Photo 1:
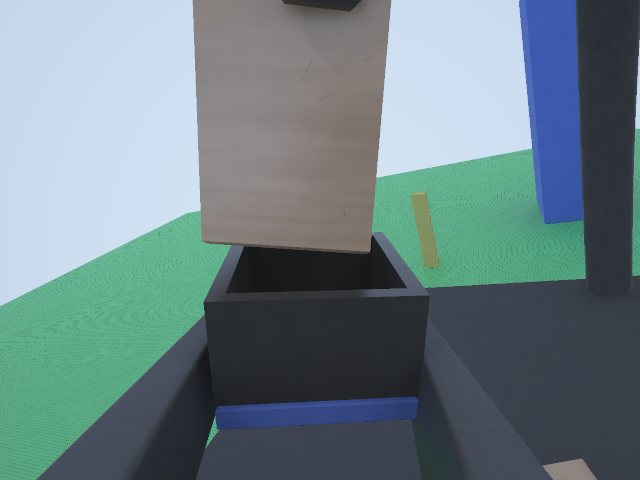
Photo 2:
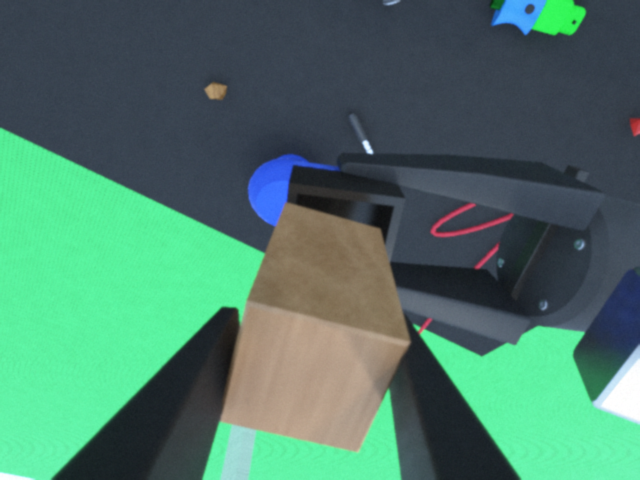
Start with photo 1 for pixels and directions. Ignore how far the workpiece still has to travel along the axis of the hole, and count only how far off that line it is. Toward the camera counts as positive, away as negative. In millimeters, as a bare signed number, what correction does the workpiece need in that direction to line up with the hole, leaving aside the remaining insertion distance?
6.9
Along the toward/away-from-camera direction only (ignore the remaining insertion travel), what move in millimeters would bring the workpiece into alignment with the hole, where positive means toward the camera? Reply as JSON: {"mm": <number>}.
{"mm": 6.9}
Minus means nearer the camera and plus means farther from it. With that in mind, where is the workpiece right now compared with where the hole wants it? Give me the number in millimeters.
+6.9 mm
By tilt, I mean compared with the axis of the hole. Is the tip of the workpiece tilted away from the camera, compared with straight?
No
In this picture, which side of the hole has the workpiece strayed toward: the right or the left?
It has strayed toward the left.
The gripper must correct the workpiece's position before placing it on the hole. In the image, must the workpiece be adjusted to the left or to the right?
To the right
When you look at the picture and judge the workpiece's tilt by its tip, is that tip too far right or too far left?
The tip is too far left.
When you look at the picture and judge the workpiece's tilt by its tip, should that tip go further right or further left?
The tip should go further right.
